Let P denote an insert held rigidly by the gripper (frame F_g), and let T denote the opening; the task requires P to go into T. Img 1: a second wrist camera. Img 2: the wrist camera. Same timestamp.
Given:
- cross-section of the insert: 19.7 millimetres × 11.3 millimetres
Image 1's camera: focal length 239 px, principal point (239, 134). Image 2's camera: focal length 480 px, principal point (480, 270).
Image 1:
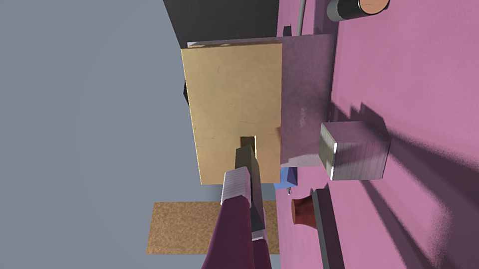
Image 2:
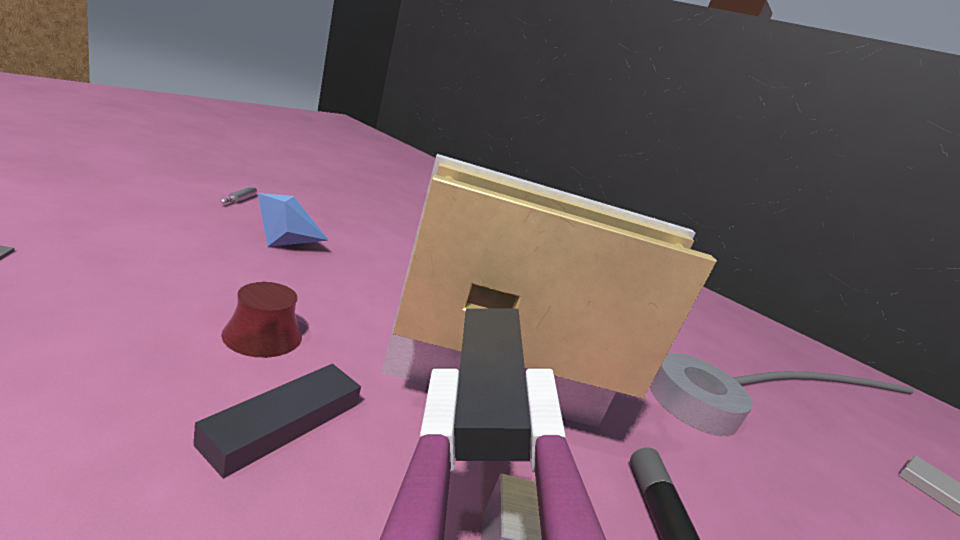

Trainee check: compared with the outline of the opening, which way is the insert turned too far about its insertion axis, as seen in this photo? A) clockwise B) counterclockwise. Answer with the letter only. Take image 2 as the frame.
B
